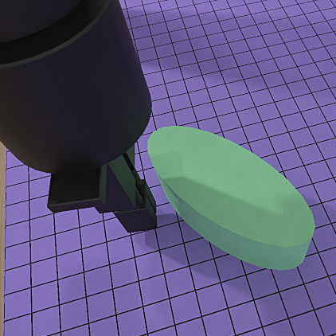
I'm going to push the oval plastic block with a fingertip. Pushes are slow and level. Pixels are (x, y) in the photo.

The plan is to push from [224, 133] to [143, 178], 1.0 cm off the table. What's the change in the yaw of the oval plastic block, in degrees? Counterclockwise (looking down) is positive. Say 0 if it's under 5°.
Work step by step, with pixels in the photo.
In the photo, it goes mostly left.
The center of mass is at [227, 197]. Projected to the push's height, it's at [228, 204].
The push's line passes above the center of mass.
Pushing left, above the center of mass, turns it counterclockwise.
Answer: 27
